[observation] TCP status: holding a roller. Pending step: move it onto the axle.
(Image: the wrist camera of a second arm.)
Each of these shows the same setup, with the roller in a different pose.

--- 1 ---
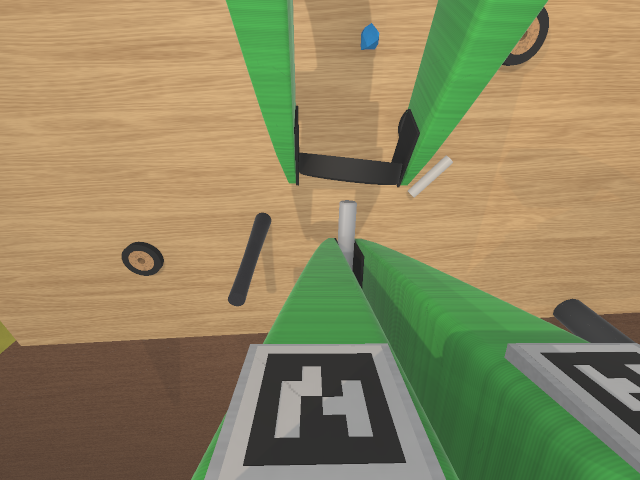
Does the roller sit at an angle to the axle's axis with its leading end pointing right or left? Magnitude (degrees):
Left, 5°

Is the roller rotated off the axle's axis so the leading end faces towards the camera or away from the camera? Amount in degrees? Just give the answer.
Towards, 3°
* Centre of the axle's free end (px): (348, 201)

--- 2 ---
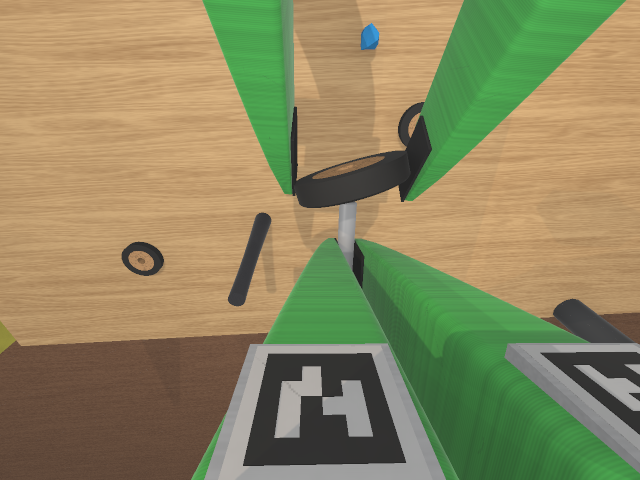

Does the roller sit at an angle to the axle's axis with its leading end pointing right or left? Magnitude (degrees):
Right, 17°

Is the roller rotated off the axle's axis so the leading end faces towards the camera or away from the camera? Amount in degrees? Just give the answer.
Away, 3°
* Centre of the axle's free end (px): (348, 201)

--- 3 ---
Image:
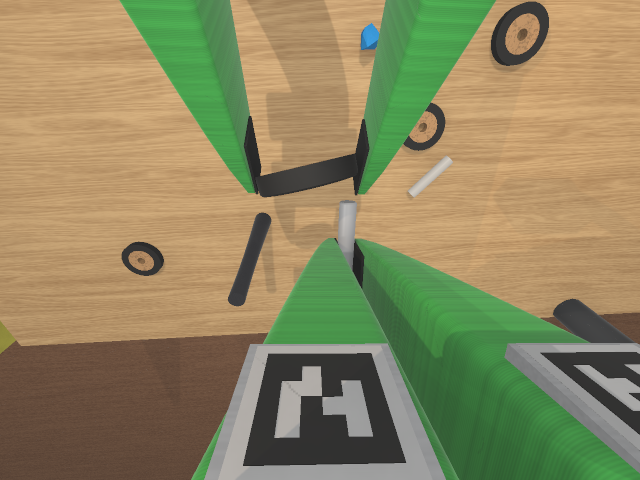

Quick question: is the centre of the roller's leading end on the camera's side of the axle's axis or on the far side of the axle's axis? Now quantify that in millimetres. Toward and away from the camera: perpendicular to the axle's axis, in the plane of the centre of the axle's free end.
Far side, 3.0 mm

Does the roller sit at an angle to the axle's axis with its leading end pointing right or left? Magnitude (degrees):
Right, 14°

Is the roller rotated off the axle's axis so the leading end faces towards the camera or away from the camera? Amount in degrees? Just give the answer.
Towards, 3°
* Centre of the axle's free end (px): (348, 201)

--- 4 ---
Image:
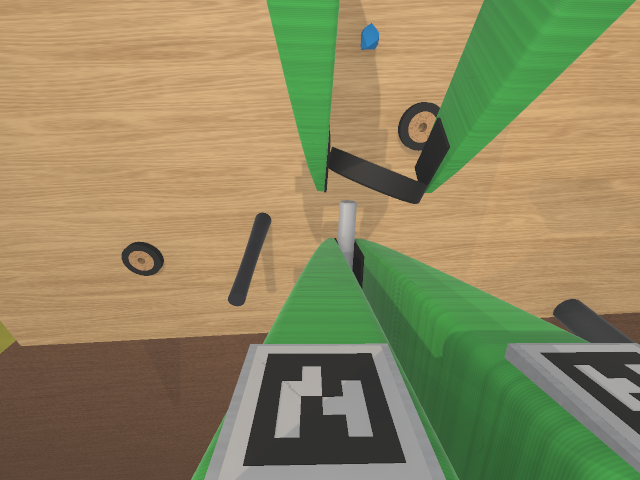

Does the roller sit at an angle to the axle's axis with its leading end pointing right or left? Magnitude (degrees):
Left, 20°
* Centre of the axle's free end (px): (348, 201)

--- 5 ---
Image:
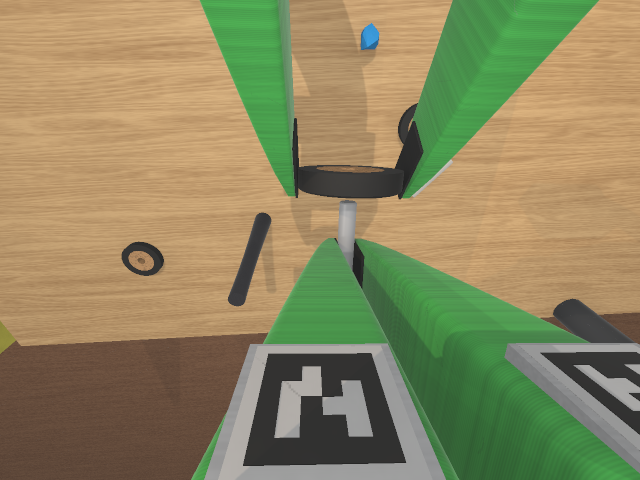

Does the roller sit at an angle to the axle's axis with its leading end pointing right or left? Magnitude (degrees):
0°

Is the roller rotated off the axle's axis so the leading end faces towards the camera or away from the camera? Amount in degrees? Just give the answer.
0°
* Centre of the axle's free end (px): (348, 201)

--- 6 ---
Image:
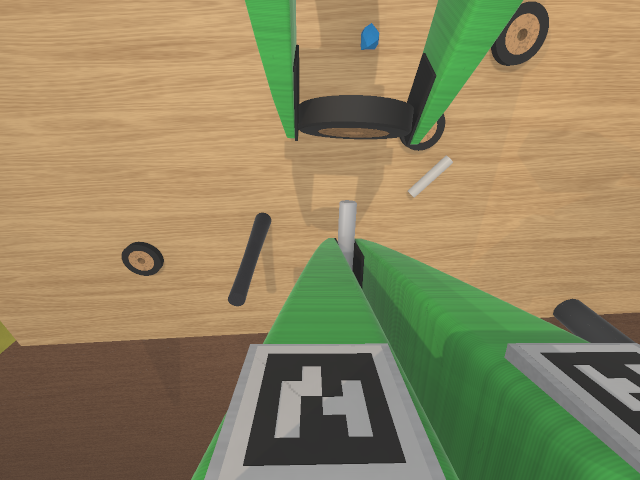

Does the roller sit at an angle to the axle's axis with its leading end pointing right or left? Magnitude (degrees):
Left, 1°

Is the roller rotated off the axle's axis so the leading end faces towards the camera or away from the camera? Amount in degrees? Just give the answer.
Towards, 5°
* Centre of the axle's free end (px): (348, 201)

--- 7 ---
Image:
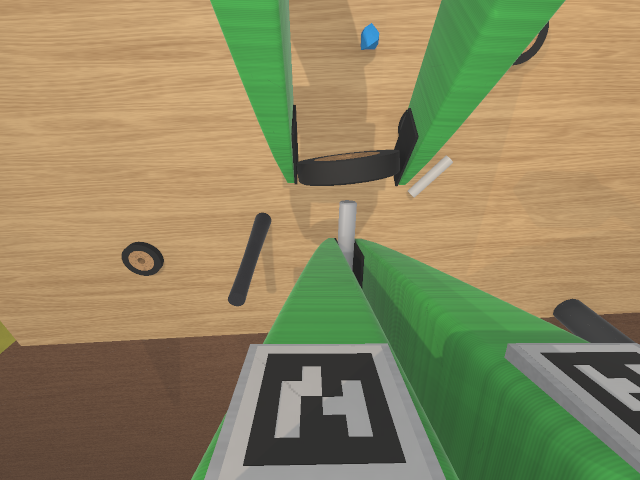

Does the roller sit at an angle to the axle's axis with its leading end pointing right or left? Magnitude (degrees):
Right, 8°

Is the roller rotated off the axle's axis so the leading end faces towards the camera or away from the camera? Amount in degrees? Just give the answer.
Away, 2°
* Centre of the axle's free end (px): (348, 201)

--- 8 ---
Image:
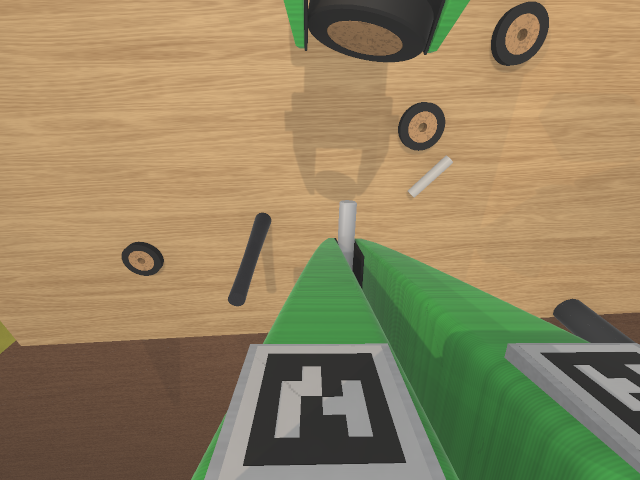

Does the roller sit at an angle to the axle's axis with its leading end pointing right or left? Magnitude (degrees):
Left, 11°

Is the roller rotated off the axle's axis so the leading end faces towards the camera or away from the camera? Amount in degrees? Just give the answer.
Towards, 2°
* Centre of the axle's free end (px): (348, 201)
